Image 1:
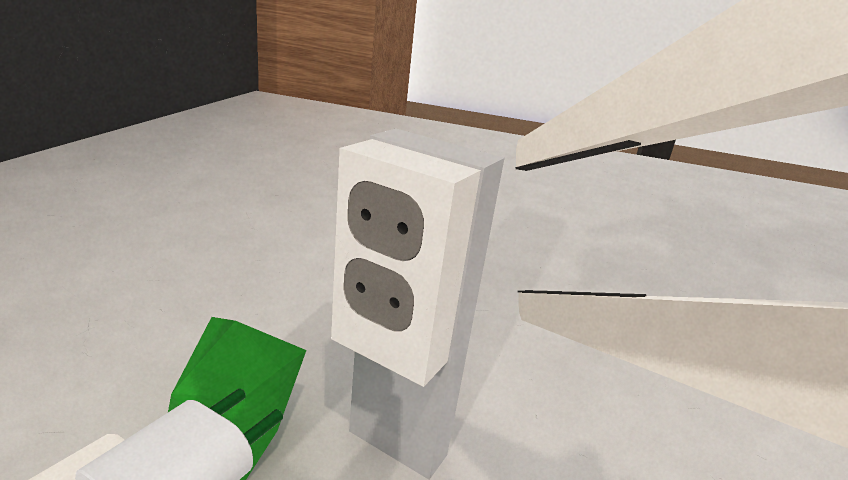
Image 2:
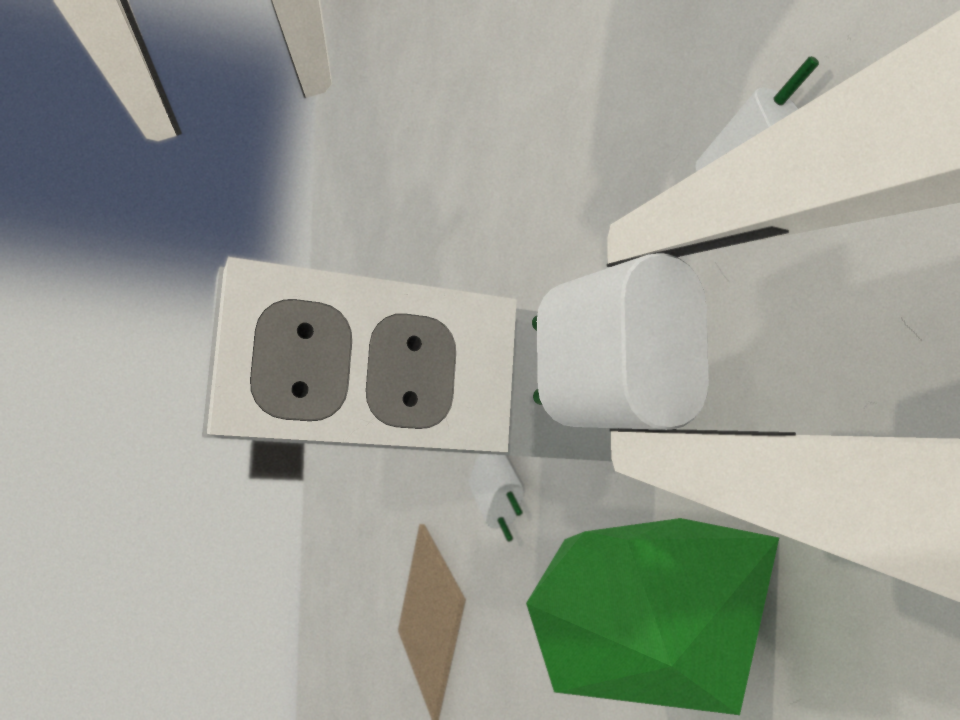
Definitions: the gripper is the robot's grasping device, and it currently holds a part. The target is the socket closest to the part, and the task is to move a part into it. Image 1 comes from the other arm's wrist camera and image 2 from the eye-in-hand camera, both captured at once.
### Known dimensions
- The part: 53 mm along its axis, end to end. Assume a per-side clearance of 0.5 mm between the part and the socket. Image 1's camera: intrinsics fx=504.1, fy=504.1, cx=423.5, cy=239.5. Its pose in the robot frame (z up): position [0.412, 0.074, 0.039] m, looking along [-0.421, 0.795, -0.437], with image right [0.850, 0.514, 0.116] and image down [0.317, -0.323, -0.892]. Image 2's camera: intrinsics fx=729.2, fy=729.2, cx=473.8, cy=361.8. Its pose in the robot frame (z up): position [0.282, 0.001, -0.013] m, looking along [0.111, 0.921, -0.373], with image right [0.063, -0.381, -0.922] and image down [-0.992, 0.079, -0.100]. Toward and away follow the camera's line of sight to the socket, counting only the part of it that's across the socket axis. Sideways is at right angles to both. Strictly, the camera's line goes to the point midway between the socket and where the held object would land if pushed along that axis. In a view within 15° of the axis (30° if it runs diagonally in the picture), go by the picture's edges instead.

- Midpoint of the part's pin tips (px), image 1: (260, 403)
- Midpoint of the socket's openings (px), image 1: (377, 295)
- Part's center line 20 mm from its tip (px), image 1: (212, 438)
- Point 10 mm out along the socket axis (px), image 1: (363, 304)
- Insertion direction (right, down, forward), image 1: [0.51, -0.32, 0.79]
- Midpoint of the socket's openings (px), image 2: (412, 371)
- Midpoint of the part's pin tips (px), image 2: (539, 359)
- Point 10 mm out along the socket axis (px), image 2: (421, 368)
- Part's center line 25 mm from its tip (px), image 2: (589, 352)
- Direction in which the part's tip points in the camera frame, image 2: [-0.38, 0.07, 0.92]
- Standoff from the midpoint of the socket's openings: 69 mm
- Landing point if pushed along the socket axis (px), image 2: (447, 376)
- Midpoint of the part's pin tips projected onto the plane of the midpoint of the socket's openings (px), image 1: (374, 317)
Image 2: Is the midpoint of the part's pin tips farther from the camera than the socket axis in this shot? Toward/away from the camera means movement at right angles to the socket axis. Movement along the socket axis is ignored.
Yes
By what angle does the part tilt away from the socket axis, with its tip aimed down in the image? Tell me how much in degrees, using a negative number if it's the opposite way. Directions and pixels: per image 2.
-1
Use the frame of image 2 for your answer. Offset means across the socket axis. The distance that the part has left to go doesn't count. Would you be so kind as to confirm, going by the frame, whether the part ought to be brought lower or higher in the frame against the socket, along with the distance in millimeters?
Higher, 4 mm
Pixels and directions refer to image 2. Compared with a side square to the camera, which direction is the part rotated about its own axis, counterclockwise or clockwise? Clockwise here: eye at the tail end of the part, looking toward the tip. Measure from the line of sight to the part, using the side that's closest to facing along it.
Clockwise
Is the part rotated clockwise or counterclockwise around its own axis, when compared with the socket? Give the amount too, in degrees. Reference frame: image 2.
5° counterclockwise
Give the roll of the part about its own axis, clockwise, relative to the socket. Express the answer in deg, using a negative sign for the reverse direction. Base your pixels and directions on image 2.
-5
